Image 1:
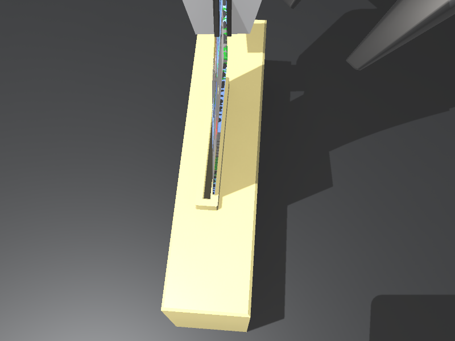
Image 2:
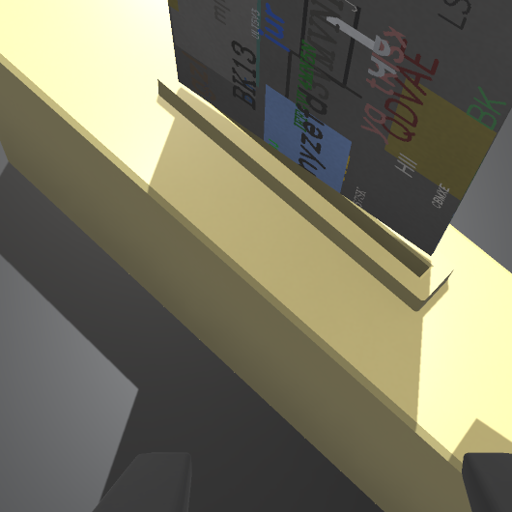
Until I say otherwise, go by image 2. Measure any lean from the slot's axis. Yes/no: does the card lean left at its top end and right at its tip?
yes

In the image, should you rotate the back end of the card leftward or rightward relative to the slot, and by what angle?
Rightward, 2°

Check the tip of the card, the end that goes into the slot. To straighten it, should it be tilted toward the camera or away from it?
Toward the camera

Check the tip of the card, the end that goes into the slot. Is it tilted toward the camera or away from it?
Away from it

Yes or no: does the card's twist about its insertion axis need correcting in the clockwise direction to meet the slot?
Yes
